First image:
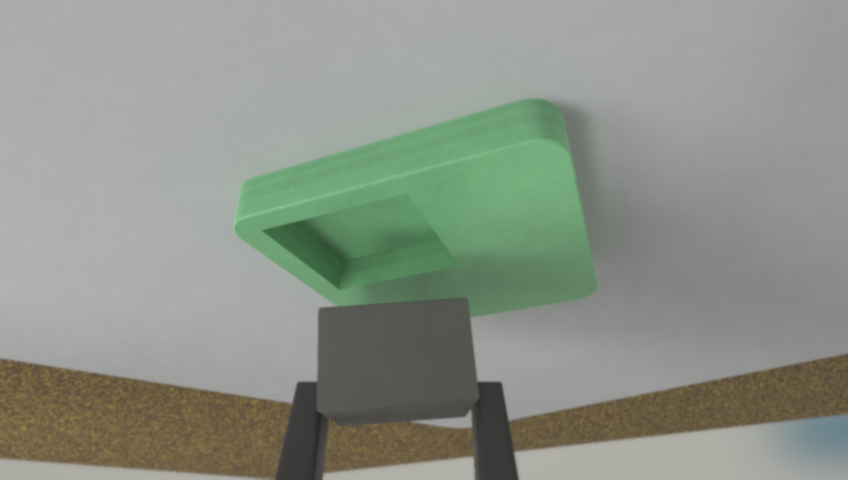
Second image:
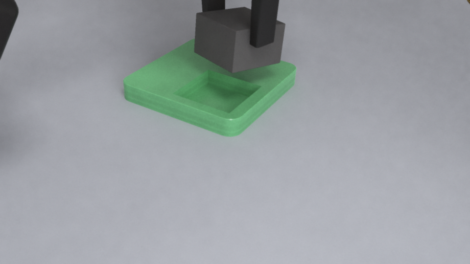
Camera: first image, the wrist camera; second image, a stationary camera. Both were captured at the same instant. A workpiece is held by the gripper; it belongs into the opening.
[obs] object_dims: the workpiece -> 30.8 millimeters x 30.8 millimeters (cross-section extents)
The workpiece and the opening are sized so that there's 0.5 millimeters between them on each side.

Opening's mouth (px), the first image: (367, 249)
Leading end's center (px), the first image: (396, 322)
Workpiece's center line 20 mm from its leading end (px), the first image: (401, 412)
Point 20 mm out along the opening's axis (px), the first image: (365, 337)
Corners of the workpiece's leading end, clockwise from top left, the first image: (318, 307), (467, 296), (458, 334), (340, 343)
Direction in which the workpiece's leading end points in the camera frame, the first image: [-0.07, -0.90, 0.42]
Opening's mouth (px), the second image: (218, 89)
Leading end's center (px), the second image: (236, 57)
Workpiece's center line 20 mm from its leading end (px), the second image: (240, 18)
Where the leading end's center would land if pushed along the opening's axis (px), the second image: (235, 77)
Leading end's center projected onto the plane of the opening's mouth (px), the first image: (396, 279)
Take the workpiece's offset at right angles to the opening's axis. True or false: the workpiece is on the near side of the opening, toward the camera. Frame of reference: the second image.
False
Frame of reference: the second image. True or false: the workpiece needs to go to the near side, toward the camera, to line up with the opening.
True
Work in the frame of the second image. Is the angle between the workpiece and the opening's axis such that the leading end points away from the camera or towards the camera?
Towards
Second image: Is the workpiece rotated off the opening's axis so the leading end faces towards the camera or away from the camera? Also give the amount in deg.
Towards, 5 degrees
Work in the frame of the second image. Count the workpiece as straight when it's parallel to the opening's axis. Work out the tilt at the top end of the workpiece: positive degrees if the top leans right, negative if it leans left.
+2°
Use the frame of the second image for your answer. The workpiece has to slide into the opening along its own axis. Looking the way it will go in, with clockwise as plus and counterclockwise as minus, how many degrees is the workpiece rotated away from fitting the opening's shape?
+21°
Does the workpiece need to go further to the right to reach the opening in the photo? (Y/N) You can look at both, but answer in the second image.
N
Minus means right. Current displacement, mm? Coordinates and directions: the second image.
-8.6 mm
